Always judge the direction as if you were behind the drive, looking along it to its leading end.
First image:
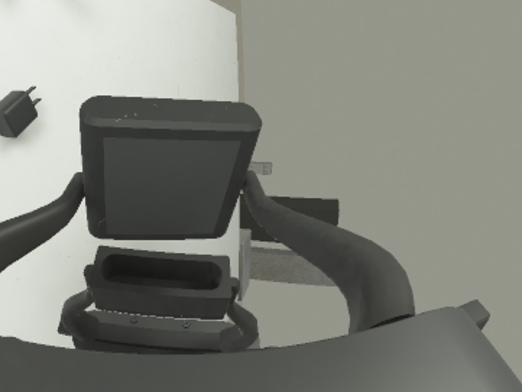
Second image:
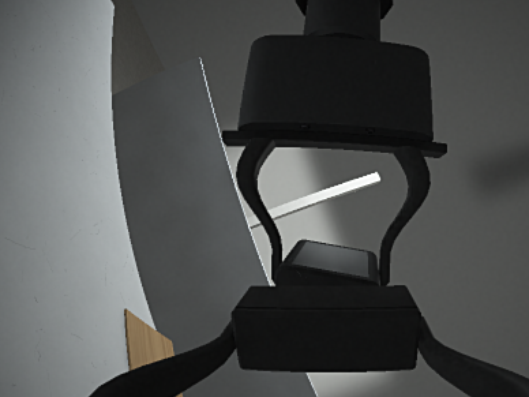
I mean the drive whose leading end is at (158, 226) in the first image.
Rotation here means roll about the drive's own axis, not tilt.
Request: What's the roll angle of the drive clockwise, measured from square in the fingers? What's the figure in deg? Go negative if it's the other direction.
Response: -6.2
